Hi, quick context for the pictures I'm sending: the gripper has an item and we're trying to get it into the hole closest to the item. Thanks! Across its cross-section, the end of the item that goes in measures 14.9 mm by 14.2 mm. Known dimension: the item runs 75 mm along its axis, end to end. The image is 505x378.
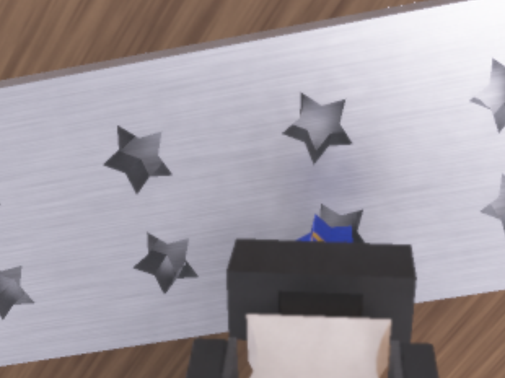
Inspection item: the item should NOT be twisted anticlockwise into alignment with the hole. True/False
False
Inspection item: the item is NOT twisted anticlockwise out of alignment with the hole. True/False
True
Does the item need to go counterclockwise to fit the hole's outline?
Yes
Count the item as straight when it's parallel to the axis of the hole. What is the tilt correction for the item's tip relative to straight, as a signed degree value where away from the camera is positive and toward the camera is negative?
+5.8°
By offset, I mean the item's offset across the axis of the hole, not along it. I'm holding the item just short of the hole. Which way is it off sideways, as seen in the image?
Left.
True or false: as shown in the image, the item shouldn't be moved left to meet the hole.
True
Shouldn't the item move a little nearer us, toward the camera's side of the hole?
No
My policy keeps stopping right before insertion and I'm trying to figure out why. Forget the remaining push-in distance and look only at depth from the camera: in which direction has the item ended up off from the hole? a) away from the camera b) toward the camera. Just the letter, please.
b
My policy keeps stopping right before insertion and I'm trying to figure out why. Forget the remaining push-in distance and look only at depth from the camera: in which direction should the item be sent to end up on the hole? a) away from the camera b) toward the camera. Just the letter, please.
a
